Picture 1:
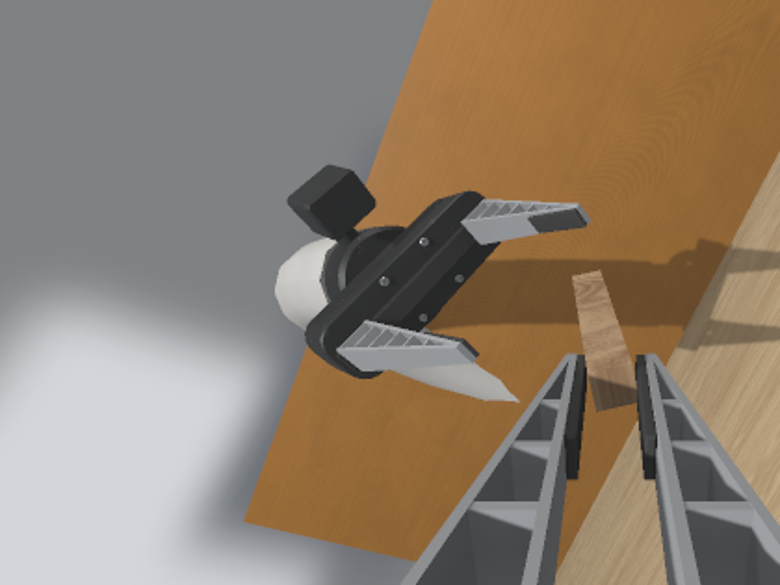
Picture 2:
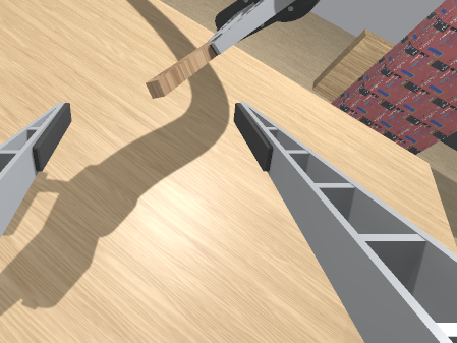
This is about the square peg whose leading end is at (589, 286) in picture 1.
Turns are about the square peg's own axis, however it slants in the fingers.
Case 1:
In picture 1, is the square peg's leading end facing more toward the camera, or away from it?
away
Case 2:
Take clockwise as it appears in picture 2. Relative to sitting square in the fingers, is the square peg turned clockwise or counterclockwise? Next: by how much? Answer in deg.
clockwise, 10°
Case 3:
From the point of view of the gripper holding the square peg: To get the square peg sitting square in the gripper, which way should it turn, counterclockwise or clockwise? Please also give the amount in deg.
clockwise, 10°
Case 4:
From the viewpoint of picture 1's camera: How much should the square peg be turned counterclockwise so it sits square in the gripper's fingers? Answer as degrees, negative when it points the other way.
-10
